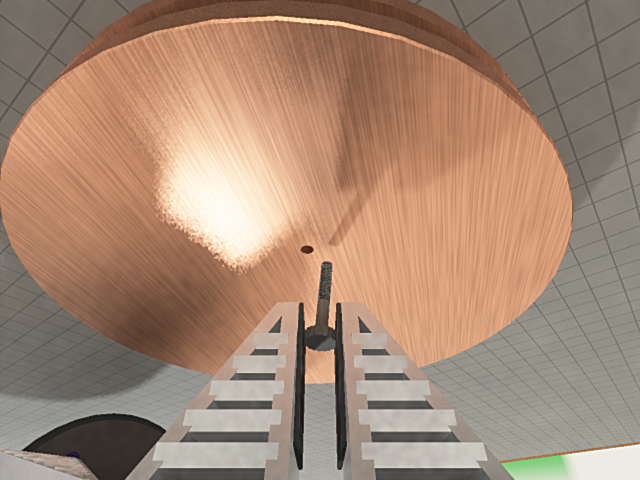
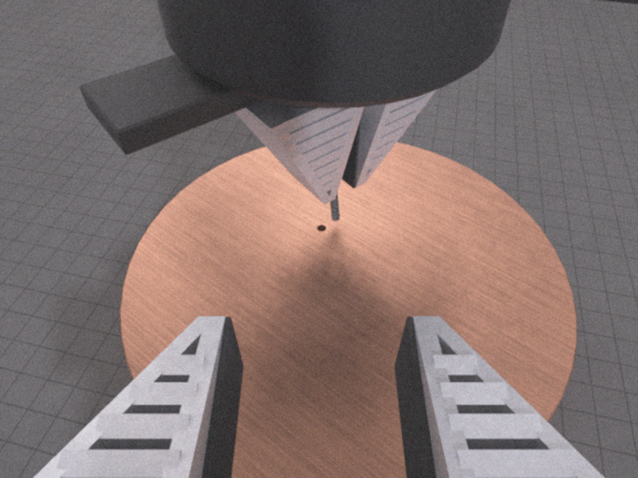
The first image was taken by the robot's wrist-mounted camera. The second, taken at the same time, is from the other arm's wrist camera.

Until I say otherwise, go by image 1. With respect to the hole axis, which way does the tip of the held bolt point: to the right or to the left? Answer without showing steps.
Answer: right
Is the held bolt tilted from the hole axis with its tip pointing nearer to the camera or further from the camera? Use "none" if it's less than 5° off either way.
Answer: none
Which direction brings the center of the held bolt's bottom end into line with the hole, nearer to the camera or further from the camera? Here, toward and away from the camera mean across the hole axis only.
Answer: nearer
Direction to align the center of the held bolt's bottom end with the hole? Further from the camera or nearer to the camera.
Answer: nearer
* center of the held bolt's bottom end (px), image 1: (327, 264)
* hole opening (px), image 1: (307, 249)
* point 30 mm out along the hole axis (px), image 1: (304, 363)
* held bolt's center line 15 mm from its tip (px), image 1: (322, 315)
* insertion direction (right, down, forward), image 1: [0.00, -0.76, 0.65]
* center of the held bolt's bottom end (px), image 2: (335, 218)
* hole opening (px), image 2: (321, 228)
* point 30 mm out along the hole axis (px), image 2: (321, 162)
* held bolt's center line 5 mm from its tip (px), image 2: (334, 208)
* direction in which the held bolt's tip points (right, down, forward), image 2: [0.10, 0.66, 0.74]
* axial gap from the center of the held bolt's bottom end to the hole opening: 0.0034 m
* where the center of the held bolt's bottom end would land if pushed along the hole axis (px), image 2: (335, 224)
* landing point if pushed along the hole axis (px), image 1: (326, 254)
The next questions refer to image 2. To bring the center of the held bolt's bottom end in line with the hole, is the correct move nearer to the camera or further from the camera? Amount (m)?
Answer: 0.0018 m nearer
